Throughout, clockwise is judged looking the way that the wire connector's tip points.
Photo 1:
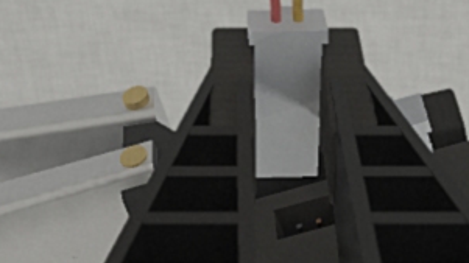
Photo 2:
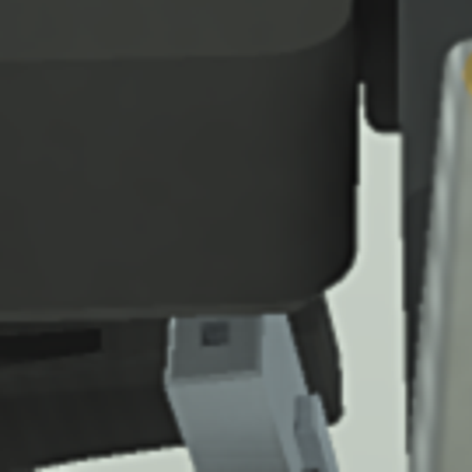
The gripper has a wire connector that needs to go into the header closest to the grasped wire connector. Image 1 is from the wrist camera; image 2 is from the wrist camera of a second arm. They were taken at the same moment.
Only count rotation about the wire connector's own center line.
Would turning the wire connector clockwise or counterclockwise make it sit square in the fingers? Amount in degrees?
2° clockwise
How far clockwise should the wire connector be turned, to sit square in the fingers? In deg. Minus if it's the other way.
2
